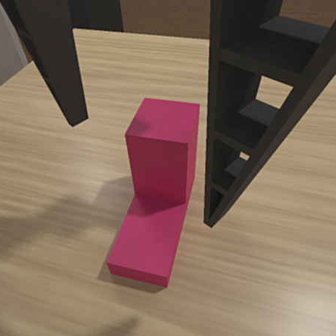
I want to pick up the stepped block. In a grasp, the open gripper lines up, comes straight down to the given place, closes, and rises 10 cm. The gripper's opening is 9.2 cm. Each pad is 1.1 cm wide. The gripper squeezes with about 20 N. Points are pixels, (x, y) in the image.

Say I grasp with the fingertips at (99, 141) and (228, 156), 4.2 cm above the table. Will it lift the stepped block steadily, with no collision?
Yes.
